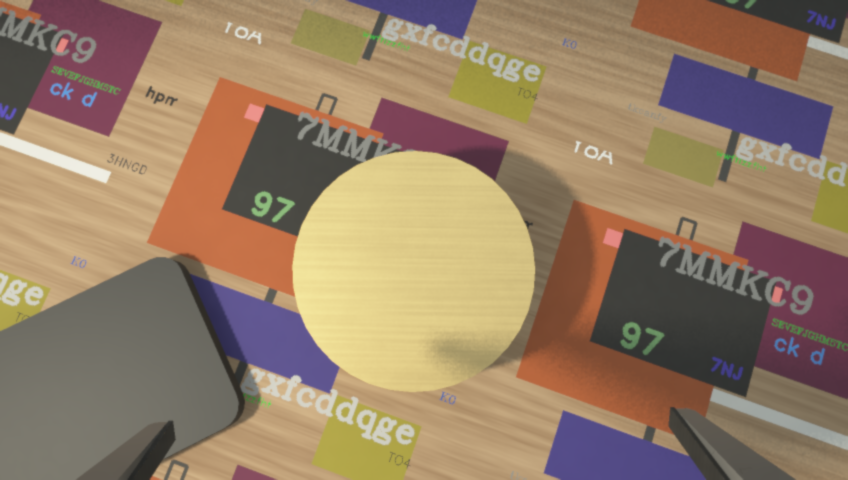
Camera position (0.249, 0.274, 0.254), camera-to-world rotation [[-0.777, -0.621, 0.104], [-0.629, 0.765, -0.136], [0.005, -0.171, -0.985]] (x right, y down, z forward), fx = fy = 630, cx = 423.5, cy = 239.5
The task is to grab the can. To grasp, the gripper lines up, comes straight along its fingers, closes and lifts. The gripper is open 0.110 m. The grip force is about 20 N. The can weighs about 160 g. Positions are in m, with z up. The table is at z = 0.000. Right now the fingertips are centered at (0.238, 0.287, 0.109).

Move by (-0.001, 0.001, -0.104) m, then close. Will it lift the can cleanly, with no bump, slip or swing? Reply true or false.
false
